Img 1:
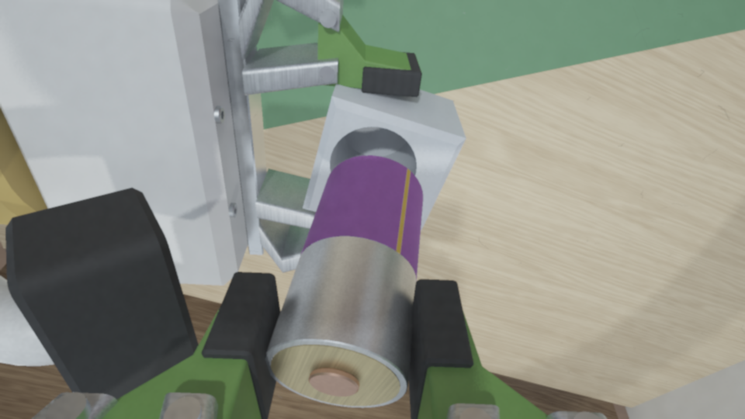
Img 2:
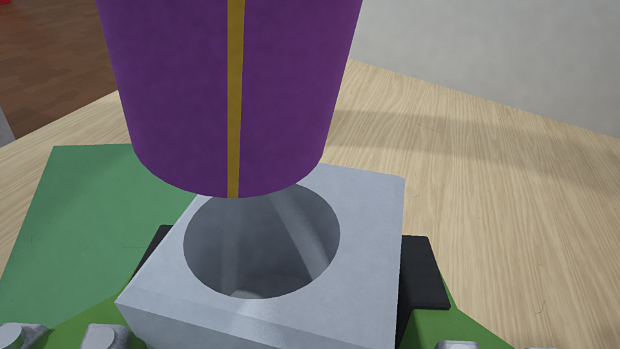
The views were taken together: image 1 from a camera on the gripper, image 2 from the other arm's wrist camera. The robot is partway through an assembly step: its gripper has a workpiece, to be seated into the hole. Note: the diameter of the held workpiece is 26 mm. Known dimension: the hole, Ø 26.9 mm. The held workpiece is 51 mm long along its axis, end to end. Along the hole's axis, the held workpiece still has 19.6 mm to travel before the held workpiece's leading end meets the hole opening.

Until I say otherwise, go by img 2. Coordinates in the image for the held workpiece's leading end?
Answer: (233, 129)

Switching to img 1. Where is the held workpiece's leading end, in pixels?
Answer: (374, 194)

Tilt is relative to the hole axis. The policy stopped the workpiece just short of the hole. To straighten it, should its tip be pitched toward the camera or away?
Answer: Its tip should be pitched away from the camera.

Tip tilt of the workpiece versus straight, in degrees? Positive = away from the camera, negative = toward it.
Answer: -9°

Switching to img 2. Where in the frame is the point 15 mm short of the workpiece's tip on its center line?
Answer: (235, 21)

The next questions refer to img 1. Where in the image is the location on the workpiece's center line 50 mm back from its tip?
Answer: (334, 378)

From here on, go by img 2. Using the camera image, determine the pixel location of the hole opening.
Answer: (263, 229)

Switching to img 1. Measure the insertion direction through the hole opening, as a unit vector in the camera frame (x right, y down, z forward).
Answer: [0.04, -0.57, 0.82]

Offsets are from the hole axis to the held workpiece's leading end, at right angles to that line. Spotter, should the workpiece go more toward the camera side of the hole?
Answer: No

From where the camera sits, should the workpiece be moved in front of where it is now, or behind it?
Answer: behind

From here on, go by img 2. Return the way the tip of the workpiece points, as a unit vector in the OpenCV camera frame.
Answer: [-0.17, 0.70, 0.69]

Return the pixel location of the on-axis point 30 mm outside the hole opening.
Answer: (245, 59)

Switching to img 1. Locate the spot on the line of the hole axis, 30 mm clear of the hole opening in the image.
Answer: (368, 226)

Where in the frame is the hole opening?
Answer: (373, 167)

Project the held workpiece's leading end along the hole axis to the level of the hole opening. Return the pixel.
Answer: (376, 159)

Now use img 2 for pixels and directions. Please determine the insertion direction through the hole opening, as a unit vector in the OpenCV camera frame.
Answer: [-0.01, 0.78, 0.63]

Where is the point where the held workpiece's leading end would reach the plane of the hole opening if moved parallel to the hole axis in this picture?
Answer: (247, 225)

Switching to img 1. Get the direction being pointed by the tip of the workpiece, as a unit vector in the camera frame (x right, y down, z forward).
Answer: [0.14, -0.68, 0.71]

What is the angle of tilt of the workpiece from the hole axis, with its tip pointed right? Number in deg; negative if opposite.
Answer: 6

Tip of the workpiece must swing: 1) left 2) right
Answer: 1

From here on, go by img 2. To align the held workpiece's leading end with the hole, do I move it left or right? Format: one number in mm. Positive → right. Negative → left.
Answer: 2.6

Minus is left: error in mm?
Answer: -2.6 mm
